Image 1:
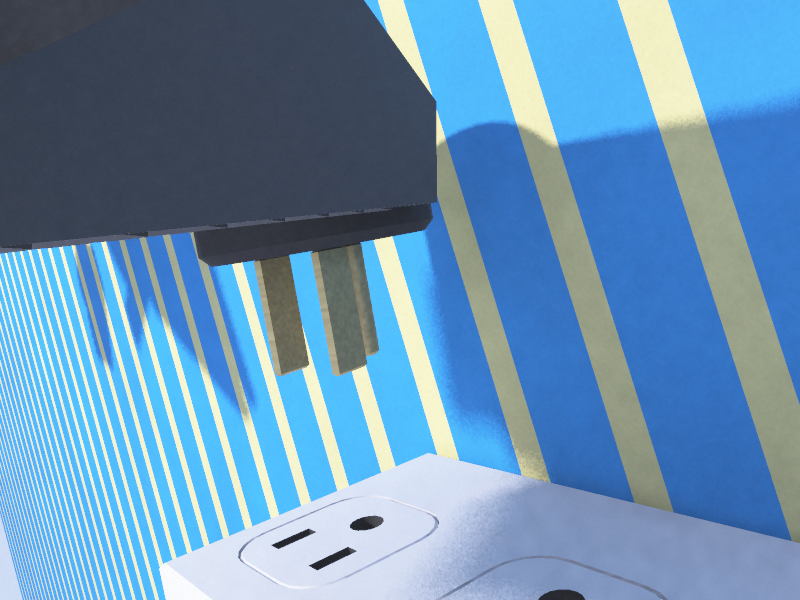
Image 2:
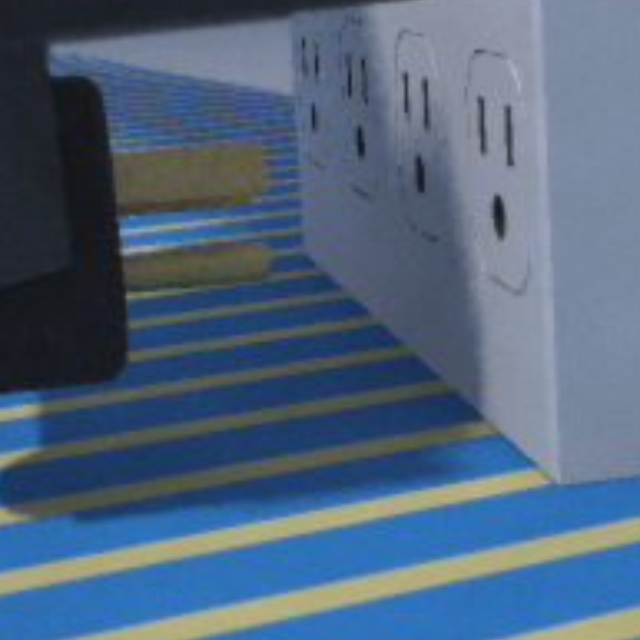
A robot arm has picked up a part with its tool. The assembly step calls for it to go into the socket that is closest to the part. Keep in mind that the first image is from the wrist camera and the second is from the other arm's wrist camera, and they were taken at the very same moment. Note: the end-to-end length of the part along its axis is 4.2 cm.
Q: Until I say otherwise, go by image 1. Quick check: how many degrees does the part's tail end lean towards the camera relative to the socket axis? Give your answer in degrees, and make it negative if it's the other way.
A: -1

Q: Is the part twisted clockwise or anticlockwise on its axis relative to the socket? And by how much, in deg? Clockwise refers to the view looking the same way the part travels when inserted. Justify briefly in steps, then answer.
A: Across its tip, its midline runs from (311, 363) to (375, 362)
Matched to the socket, that would run from (320, 361) to (367, 365)
So it's rolled about 15° anticlockwise
Final answer: anticlockwise, 15°

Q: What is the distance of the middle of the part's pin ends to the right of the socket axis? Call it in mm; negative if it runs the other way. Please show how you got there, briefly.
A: Tip at (342, 363), socket at (338, 536)
Gap along the axis ≈ 29.3 mm
Pushed straight in, it lands at (373, 534)
Its miss has a component of 34.2 px to the right
Scale that way ≈ 6.02 px/mm
Offset = 34.2 / 6.02 = 5.7 mm
Final answer: 5.7

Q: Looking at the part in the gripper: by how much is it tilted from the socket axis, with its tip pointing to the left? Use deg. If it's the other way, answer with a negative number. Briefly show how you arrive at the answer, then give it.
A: Tip at (342, 363)
20 mm back along its center line: (320, 240)
If it were straight, that would be at (320, 240)
The difference has a component of 0.2 px to the left
At about 6.32 px/mm, that's 0.2 / 6.32 = 0.0 mm
Its tail end leans asin(0.0 / 20) = 0° that way
Final answer: 0

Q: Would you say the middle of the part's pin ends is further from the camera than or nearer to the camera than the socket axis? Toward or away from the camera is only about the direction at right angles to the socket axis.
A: nearer

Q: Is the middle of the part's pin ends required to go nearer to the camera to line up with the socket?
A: no
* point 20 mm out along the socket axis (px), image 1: (317, 421)
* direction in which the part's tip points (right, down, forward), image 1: [0.17, 0.98, 0.11]
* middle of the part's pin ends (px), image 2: (262, 214)
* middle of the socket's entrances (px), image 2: (497, 171)
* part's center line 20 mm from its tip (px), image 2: (100, 228)
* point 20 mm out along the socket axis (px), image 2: (341, 183)
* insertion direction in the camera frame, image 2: [0.96, -0.09, 0.27]
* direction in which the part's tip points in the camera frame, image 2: [0.96, -0.09, 0.28]
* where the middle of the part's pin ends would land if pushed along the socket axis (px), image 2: (488, 195)
